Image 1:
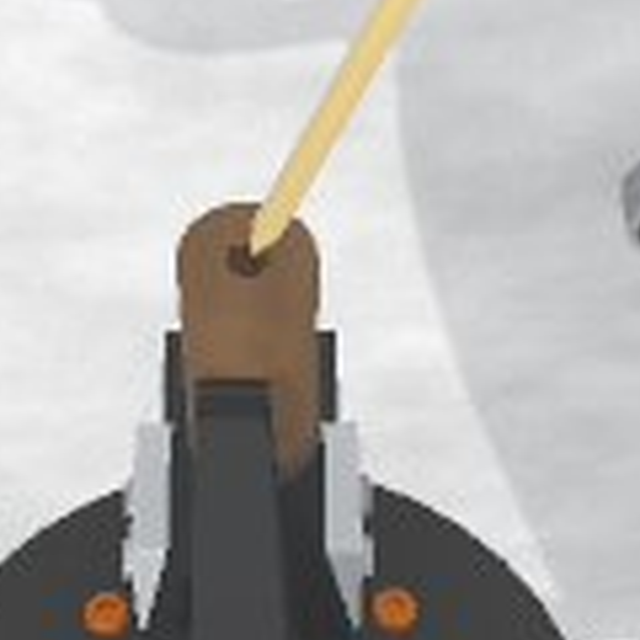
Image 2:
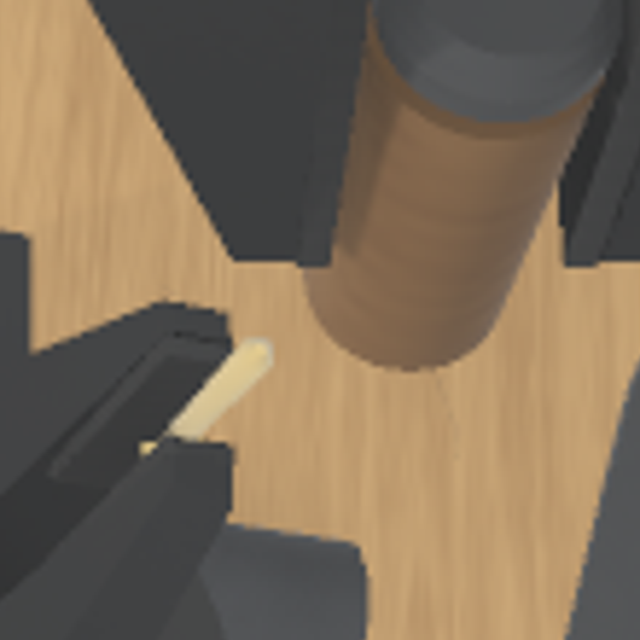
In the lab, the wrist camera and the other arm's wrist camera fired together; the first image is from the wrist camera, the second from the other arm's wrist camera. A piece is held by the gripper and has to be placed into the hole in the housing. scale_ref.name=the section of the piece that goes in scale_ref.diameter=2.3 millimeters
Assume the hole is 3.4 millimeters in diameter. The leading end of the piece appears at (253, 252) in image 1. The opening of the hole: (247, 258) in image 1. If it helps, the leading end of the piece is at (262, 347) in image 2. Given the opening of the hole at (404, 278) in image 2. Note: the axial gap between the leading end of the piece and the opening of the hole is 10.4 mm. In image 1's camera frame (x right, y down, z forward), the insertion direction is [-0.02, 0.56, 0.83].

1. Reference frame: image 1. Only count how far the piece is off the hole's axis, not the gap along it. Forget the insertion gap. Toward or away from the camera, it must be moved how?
Away from the camera
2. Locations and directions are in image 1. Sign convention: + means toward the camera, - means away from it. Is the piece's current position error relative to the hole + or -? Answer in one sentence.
The error is +.
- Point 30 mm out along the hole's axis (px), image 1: (239, 6)
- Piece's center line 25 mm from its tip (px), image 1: (370, 45)
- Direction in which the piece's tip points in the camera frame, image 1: [-0.34, 0.52, 0.78]
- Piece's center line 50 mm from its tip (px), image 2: (188, 427)
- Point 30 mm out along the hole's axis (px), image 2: (332, 488)
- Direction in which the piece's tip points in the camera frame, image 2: [0.07, 0.06, -1.00]
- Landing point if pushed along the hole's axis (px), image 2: (283, 264)
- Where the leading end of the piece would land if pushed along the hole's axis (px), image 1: (255, 330)
